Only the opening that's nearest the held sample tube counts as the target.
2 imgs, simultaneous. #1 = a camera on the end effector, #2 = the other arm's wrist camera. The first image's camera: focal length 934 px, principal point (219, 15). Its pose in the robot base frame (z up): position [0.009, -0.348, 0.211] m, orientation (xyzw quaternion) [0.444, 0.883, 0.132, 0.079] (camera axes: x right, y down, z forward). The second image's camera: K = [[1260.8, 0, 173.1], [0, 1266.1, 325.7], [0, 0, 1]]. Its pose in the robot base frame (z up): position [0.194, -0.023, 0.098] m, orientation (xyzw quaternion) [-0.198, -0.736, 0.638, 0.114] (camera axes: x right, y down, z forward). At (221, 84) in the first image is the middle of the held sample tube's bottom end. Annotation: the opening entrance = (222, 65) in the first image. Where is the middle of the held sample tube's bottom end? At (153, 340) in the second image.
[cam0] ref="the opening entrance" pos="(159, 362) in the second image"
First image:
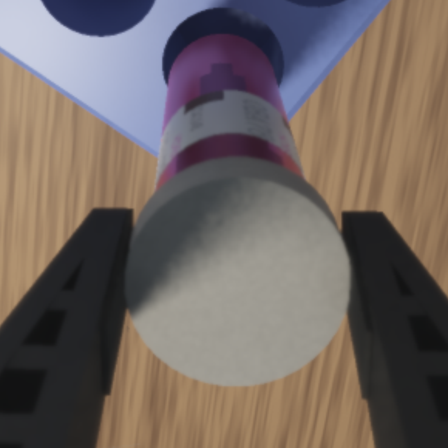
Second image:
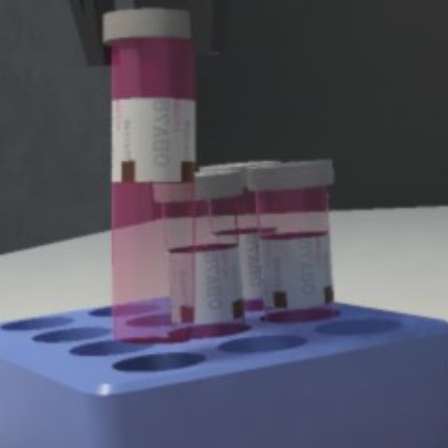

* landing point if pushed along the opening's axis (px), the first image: (222, 73)
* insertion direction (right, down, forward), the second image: [0.09, 0.98, 0.16]
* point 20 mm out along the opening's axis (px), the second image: (152, 284)
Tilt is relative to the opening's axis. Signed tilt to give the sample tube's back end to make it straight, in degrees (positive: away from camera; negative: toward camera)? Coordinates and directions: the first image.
+6°
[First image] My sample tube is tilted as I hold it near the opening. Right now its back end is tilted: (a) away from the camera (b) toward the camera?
b
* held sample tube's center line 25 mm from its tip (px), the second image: (153, 241)
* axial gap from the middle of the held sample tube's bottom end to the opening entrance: 6.0 mm
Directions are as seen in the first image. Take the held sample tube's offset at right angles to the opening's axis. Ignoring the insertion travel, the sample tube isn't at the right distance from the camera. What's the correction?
Bring it closer to the camera.
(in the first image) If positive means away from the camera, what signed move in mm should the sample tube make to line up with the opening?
-1.7 mm
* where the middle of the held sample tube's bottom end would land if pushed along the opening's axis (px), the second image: (155, 363)
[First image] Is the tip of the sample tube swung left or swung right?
It's swung left.
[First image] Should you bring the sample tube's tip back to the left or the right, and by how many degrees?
The right, 2°
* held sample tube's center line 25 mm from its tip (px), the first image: (225, 125)
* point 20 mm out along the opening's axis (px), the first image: (220, 105)
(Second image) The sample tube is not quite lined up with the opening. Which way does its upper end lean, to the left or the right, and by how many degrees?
To the right, 5°
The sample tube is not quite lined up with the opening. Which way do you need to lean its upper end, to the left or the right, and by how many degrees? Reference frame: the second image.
To the left, 5°
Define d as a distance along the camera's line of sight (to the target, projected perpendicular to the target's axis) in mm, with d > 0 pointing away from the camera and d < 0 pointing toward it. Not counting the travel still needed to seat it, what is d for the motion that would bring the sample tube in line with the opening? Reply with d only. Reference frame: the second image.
1.4
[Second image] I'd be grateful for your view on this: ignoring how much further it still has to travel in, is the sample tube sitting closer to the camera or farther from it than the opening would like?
closer
